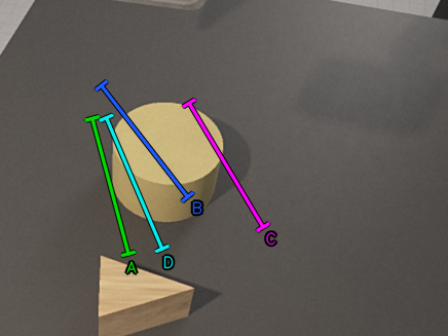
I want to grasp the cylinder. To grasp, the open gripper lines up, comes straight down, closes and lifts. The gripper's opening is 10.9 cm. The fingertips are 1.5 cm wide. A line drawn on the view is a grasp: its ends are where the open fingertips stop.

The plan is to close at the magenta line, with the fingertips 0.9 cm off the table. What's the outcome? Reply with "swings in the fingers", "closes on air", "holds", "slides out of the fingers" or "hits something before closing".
slides out of the fingers
